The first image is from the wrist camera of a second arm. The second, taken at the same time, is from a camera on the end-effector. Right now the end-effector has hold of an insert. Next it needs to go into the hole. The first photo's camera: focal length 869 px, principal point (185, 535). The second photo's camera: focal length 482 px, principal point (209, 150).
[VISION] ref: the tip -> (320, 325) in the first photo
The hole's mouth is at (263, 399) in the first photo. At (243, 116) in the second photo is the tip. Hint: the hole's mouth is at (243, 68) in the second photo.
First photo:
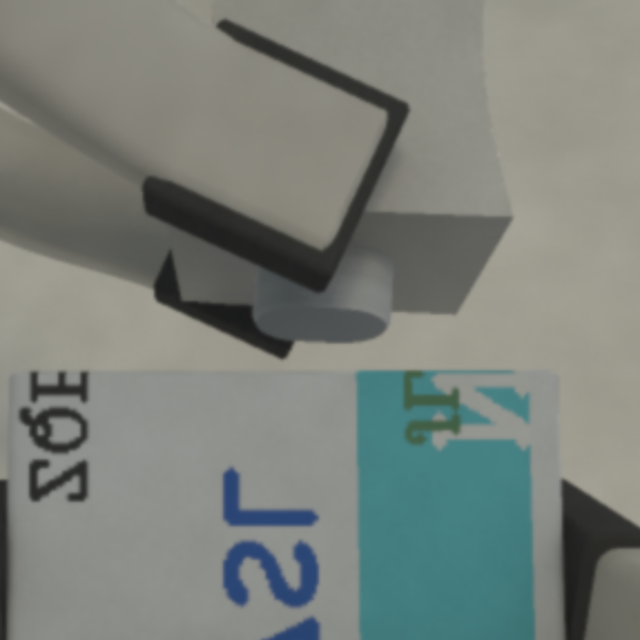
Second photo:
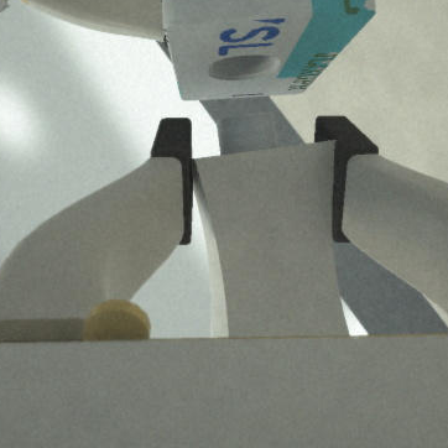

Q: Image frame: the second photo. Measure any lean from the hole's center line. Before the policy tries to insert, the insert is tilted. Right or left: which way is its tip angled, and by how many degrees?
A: Left, 3 degrees
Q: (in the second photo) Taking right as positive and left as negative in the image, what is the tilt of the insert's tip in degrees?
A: -3°
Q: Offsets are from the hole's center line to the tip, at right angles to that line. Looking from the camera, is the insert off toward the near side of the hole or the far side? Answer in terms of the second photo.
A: Far side
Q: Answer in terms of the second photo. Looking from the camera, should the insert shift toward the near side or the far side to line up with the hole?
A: Near side
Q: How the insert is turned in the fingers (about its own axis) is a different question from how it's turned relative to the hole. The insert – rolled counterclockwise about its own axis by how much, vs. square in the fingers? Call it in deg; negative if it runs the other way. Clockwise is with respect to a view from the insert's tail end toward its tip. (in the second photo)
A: -6
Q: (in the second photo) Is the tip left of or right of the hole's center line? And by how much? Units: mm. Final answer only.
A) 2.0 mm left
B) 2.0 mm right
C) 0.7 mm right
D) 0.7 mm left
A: D
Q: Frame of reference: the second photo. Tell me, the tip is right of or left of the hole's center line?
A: left
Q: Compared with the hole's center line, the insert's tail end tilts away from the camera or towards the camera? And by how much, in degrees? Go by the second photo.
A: away, 5°
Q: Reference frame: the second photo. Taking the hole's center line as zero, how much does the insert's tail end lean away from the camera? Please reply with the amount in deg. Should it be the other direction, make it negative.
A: 5
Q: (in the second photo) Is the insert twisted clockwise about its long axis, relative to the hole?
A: yes
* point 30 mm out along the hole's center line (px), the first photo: (261, 147)
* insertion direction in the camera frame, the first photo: [0.00, 1.00, -0.06]
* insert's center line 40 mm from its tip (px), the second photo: (268, 303)
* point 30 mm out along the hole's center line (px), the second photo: (254, 219)
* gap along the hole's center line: 8.6 mm
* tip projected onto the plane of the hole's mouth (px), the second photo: (240, 77)
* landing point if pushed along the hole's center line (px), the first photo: (321, 399)
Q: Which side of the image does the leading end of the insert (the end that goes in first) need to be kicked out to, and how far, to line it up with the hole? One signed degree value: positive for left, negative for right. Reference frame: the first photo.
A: -4°
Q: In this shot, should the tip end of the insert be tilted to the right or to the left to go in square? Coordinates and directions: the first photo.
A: It should be tilted to the right.
